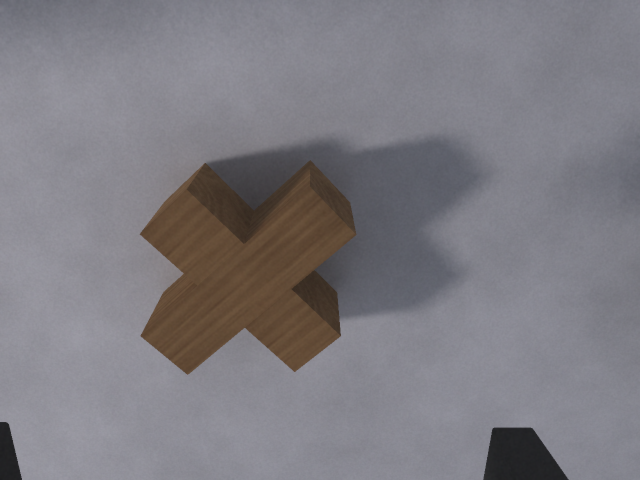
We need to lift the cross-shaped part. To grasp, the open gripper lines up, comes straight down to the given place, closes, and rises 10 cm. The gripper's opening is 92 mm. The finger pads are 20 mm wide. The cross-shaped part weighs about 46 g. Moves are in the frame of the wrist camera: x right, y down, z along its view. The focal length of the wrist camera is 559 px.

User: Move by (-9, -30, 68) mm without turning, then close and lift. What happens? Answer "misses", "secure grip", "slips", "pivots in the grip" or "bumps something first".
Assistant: secure grip

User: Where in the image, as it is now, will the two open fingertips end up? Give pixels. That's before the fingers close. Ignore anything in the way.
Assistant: (104, 283) and (393, 288)

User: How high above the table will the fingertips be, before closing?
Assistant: 26 mm

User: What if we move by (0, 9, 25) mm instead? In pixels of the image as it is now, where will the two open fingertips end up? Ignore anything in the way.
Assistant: (74, 460) and (455, 463)
